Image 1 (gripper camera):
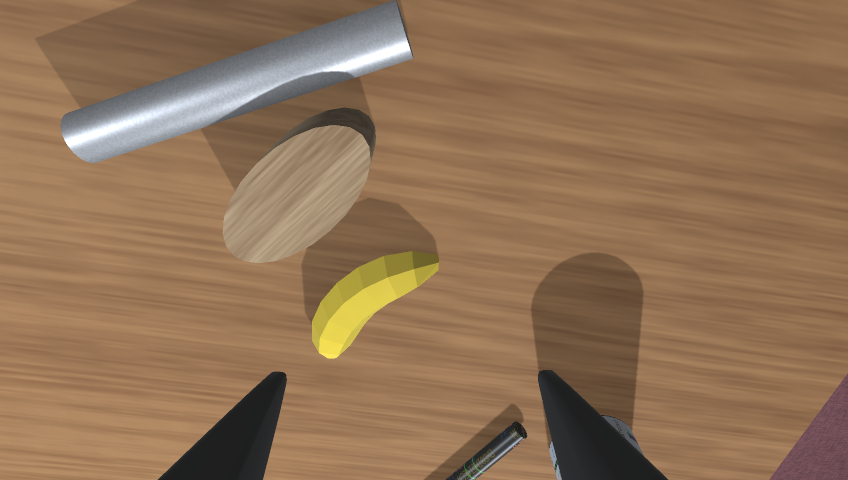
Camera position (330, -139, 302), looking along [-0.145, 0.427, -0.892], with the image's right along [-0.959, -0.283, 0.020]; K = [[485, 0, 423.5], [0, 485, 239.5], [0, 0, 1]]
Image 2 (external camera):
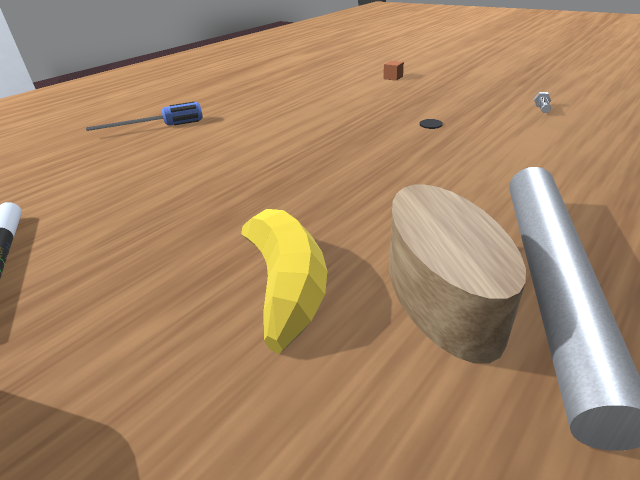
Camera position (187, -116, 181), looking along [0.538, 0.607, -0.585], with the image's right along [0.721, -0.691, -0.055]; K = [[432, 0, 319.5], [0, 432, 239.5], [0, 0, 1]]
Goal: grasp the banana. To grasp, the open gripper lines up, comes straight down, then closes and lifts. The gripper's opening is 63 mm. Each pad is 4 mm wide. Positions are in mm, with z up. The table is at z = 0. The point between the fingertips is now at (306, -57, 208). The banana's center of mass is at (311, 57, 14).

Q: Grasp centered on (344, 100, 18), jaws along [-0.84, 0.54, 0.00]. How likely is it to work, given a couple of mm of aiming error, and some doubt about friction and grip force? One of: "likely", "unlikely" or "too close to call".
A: unlikely
